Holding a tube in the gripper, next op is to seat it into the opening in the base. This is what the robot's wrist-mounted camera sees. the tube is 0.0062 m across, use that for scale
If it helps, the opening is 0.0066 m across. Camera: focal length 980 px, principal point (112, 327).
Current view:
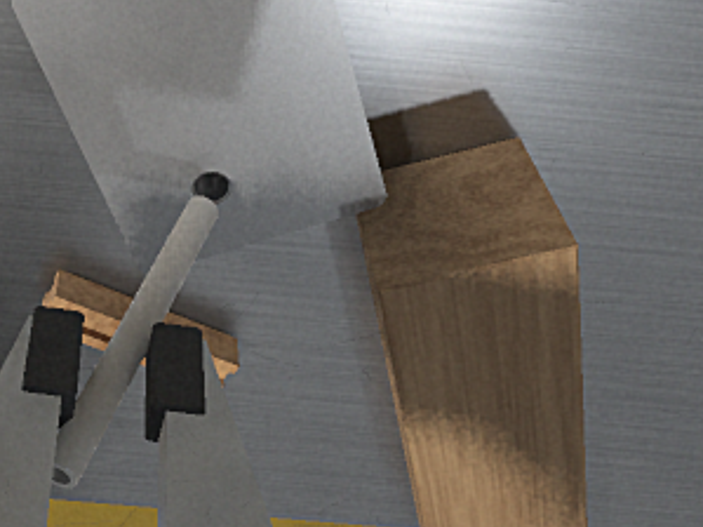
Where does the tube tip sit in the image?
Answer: (202, 209)

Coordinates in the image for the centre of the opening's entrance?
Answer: (211, 188)

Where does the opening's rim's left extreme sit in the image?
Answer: (194, 189)

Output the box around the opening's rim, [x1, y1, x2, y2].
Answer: [194, 173, 228, 202]

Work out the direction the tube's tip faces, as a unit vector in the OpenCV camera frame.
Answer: [0.39, -0.68, 0.62]

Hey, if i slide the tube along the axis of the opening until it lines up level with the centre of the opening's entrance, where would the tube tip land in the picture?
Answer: (201, 185)

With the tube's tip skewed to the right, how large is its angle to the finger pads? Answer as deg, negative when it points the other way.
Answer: 19

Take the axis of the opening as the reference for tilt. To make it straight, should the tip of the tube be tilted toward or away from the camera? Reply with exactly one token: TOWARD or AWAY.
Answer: AWAY

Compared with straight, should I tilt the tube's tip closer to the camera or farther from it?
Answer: Farther from the camera.

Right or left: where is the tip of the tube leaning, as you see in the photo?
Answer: right

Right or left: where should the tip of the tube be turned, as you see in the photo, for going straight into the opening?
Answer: left

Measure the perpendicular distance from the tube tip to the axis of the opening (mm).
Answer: 2
